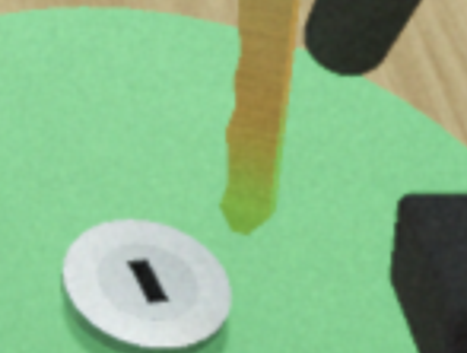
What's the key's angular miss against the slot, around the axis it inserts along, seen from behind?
40.3 degrees counterclockwise
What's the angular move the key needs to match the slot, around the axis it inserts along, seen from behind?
40.3 degrees clockwise
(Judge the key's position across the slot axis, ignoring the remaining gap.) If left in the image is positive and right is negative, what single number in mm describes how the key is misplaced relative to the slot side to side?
-9.2 mm
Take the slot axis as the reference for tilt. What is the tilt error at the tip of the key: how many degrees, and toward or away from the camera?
13.8° toward the camera
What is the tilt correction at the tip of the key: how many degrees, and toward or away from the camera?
13.8° away from the camera
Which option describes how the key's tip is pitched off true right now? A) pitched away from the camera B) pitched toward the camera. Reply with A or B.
B
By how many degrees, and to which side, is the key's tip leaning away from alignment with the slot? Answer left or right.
11.9 degrees, right
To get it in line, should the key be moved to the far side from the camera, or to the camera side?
To the camera side, 5.3 mm.
